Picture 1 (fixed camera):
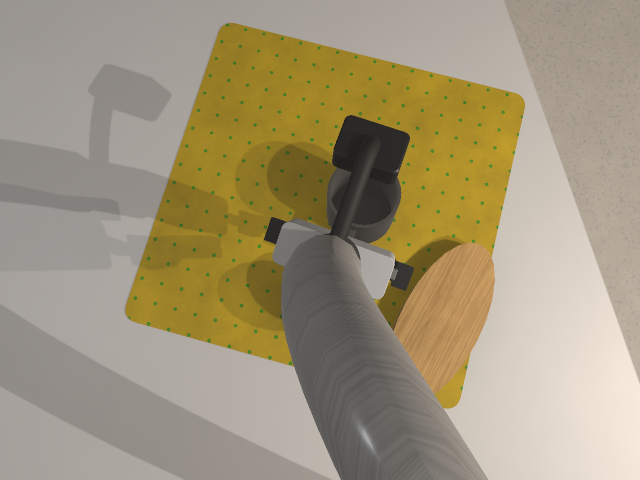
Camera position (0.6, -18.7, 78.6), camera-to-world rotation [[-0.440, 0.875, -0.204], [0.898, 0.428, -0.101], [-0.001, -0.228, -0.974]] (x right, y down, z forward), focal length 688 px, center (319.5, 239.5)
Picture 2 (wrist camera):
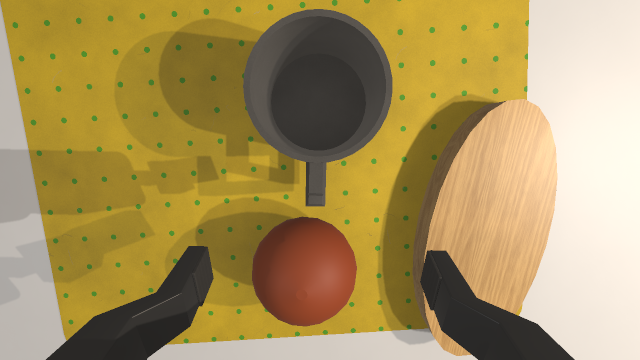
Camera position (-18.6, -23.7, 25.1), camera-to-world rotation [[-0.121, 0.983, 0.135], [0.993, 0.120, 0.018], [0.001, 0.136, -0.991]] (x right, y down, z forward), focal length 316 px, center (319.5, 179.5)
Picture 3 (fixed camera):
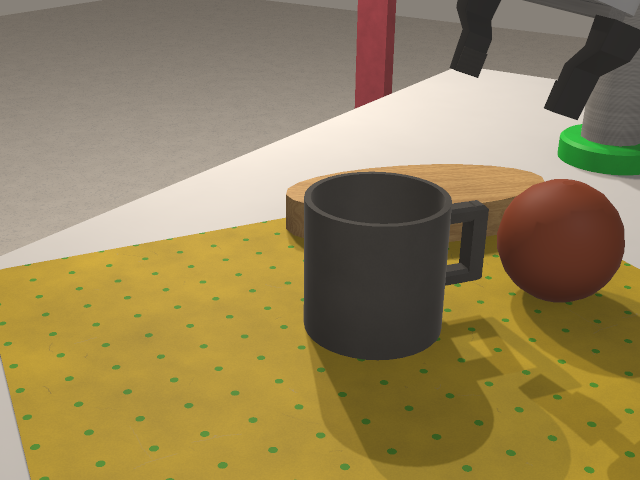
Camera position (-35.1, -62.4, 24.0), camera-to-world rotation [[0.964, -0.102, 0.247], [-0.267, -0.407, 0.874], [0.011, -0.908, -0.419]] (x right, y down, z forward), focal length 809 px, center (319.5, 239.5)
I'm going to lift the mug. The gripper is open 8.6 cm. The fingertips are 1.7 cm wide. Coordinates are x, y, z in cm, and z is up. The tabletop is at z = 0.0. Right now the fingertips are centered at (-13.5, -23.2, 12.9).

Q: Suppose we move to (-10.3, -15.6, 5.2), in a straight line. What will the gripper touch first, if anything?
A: The ball

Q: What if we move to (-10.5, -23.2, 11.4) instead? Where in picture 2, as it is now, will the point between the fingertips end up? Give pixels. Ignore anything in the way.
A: (309, 311)

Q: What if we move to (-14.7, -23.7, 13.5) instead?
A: (305, 240)

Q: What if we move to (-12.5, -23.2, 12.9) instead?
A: (314, 288)

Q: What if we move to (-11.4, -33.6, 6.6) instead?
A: (143, 235)
